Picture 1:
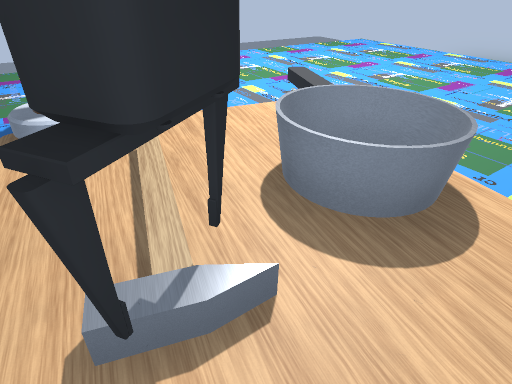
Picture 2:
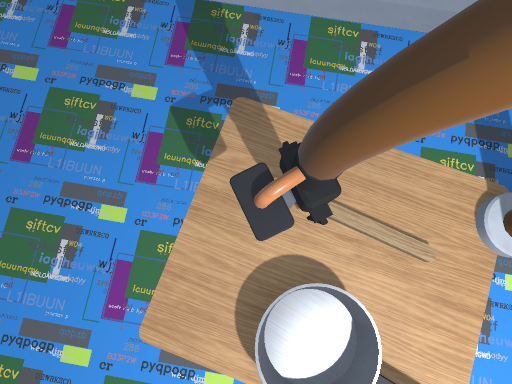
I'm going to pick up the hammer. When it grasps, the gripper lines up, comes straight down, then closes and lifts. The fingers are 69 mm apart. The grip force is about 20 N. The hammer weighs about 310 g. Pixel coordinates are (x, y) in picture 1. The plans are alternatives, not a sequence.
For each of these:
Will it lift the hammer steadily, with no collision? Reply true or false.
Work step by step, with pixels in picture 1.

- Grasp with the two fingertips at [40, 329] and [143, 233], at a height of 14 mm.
Way in: a finger hits the hammer at [147, 228].
Answer: false

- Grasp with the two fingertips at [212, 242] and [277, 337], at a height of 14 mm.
Way in: clear.
The fingers overlap it by 9 mm from their tips.
Width at the pads: 12 mm
Once gripped, the pads press on it about 15° from head-on.
Weight: about 310 g
Center of mass: [169, 283], 36 mm horizontally from the middle of where it's gripped
The pads can hold that.
Answer: true

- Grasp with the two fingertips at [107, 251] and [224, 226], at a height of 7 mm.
Way in: clear.
The fingers overlap it by 9 mm from their tips.
Width at the pads: 19 mm
Once gripped, the pads press on it head-on.
Weight: about 310 g
Center of mass: [169, 283], 40 mm horizontally from the middle of where it's gripped
The pads can hold that.
Answer: true

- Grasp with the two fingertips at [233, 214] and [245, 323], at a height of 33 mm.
Way in: clear.
Between the pads: nothing. They close 10 mm short of it.
Answer: false

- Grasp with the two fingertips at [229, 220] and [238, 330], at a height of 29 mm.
Way in: clear.
Between the pads: nothing. They close 6 mm short of it.
Answer: false
